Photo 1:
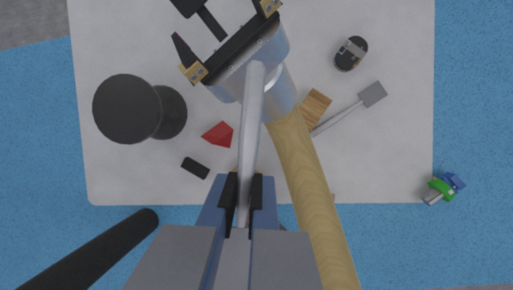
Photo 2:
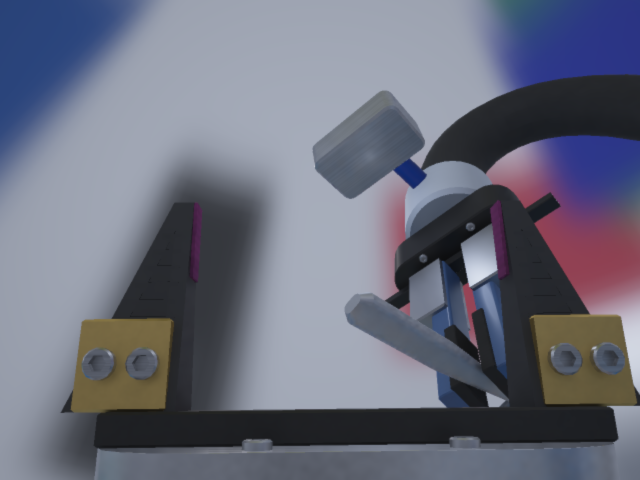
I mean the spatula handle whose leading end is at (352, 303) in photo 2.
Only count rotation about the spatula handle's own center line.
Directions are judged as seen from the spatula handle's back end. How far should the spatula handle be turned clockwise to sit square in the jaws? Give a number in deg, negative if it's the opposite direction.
-18

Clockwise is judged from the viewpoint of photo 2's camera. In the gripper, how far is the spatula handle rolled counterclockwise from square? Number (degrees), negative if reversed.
18
